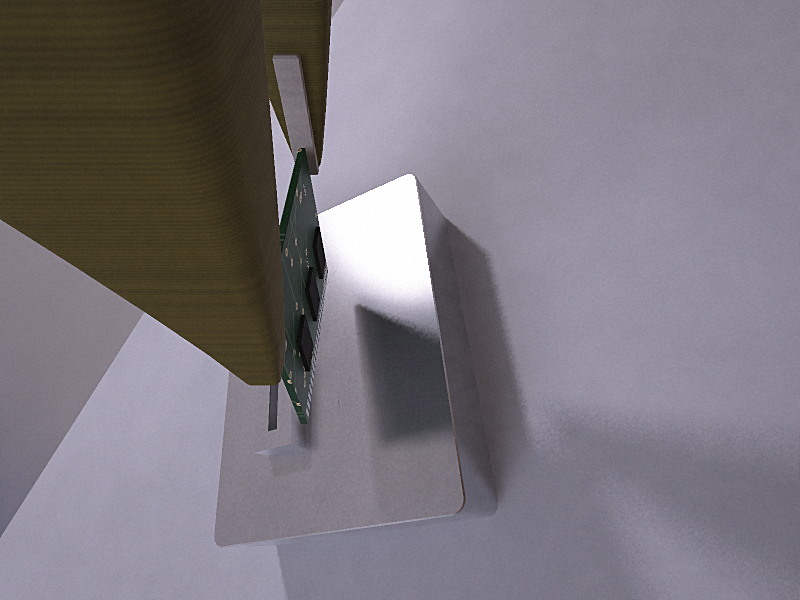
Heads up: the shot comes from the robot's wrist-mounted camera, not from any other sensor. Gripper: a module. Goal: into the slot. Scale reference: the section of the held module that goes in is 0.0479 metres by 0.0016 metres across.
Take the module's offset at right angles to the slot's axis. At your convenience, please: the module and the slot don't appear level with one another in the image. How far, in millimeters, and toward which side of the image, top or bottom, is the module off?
Toward the top, 7.4 mm
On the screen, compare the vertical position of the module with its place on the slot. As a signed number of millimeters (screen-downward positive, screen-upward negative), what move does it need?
+7.4 mm
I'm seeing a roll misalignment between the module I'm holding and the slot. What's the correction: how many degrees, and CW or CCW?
3° CCW
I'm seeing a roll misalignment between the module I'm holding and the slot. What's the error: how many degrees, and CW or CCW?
3° CW
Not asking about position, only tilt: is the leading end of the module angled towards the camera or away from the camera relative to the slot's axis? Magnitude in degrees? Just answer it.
away, 19°
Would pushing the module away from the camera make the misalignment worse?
No
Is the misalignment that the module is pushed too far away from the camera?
No
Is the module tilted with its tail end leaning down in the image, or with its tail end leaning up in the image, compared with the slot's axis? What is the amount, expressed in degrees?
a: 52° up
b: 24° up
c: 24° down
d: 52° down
b
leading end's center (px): (316, 338)
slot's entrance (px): (275, 348)
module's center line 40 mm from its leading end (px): (287, 225)
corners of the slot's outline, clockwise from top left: (275, 281), (281, 278), (276, 428), (268, 430)
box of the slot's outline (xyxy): [268, 278, 281, 430]
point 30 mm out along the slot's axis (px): (194, 311)
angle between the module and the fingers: 0°
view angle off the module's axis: 35°
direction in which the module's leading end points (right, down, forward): [0.00, 0.62, 0.78]
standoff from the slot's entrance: 7.7 mm
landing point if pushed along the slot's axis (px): (332, 347)
